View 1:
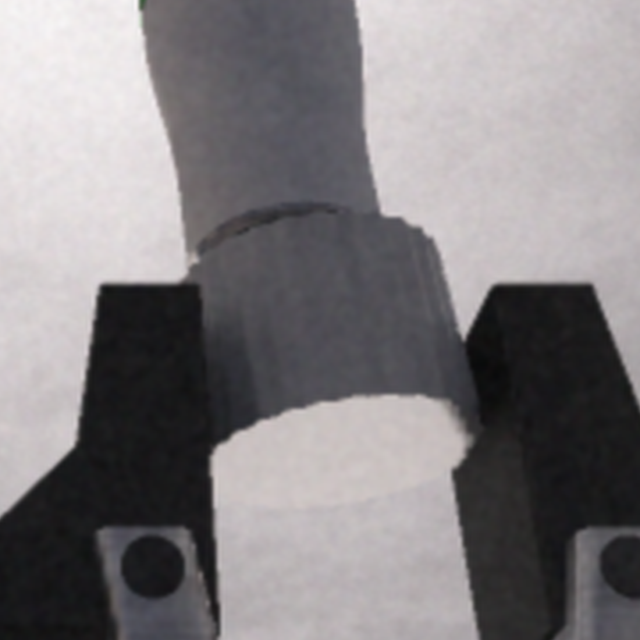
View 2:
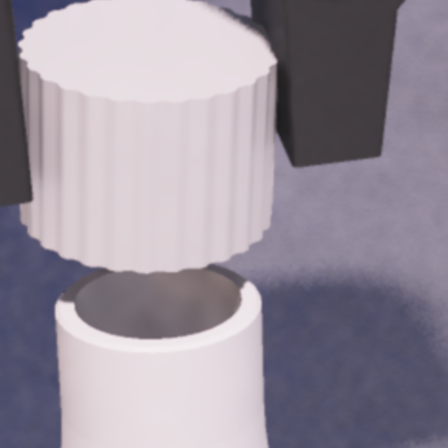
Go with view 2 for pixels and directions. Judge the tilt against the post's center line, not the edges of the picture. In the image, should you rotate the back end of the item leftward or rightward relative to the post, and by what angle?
Leftward, 3°
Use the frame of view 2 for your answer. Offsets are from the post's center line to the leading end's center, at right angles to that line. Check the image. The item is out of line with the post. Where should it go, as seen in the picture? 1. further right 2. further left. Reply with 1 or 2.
1
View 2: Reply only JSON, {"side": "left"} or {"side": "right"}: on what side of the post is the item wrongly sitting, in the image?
{"side": "left"}
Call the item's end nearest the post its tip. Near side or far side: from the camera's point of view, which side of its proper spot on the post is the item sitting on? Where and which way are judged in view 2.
Far side
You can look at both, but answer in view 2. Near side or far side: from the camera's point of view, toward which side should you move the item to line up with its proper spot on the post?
Near side
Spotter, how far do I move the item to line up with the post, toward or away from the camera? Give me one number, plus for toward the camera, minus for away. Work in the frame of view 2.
+6.4 mm
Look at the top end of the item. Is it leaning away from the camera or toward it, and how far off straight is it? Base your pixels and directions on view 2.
Toward the camera, 4 degrees
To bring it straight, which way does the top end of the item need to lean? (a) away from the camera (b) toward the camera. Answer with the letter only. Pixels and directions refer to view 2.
a
